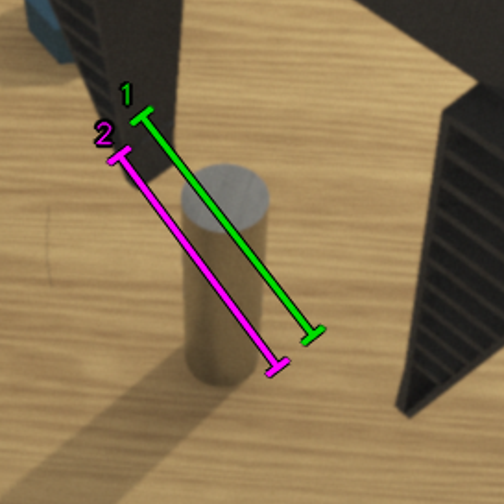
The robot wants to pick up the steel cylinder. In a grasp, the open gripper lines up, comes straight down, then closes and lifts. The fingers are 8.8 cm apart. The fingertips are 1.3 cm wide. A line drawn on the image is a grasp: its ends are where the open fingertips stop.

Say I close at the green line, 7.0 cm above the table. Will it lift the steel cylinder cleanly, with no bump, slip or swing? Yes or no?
Yes
